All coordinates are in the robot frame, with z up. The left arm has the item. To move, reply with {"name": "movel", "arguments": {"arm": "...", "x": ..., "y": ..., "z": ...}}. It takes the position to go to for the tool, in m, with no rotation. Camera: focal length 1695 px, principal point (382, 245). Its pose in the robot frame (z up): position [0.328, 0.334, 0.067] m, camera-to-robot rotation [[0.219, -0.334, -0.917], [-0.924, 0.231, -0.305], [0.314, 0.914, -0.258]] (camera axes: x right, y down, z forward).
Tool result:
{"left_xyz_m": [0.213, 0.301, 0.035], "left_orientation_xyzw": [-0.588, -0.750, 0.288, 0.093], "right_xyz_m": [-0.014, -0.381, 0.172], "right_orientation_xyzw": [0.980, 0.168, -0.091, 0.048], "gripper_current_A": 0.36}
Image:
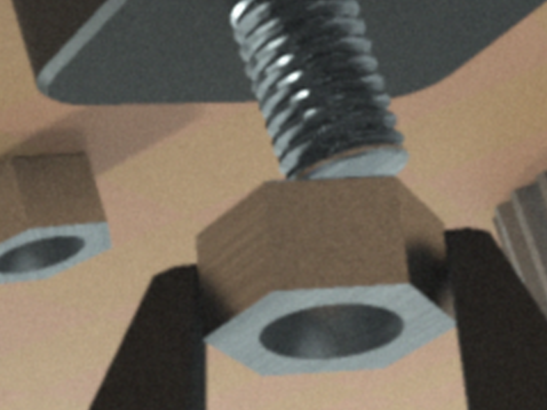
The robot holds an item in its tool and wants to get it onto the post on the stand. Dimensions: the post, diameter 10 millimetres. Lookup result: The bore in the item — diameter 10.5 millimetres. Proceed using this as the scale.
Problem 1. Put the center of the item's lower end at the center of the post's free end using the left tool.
{"name": "movel", "arguments": {"arm": "left", "x": 0.212, "y": 0.297, "z": 0.032}}
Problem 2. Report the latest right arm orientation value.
[0.980, 0.168, -0.091, 0.048]
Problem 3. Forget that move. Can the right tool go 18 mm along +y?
{"name": "movel", "arguments": {"arm": "right", "x": -0.014, "y": -0.363, "z": 0.172}}
